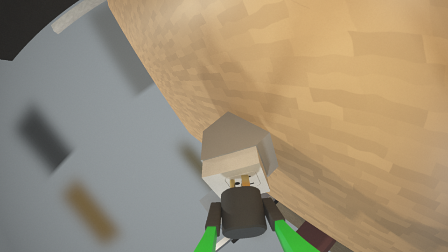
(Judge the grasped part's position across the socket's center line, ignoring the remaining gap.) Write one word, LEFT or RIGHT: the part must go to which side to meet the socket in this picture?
RIGHT
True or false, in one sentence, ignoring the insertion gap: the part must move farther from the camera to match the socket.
True, it must move farther from the camera.
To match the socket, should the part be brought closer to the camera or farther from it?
Farther
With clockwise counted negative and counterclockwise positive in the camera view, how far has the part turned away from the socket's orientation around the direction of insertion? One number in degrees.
-17.1°
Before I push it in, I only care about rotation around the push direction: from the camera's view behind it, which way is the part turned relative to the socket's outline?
Clockwise
